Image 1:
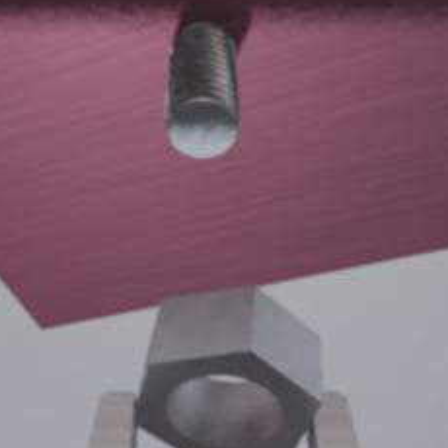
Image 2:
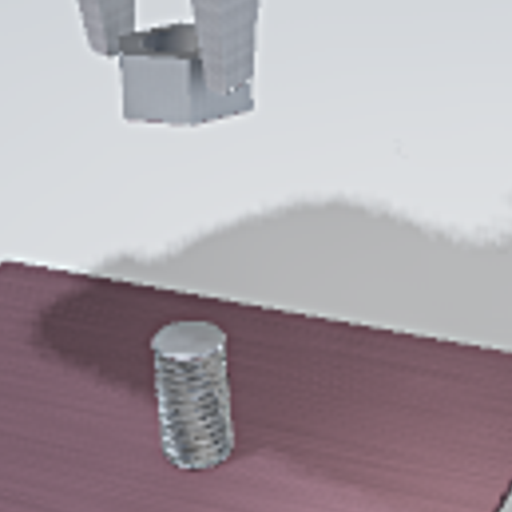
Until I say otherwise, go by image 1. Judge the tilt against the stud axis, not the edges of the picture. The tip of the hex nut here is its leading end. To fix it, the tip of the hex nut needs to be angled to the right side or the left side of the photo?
It needs to be angled to the left side.
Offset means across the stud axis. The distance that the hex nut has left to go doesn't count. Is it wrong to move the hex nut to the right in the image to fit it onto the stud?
Yes
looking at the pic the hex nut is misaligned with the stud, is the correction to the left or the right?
to the left
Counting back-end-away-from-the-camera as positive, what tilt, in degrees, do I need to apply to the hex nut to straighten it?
6.4 degrees
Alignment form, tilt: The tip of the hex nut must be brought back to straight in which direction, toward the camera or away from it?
The tip must be brought back 6.4° toward the camera.
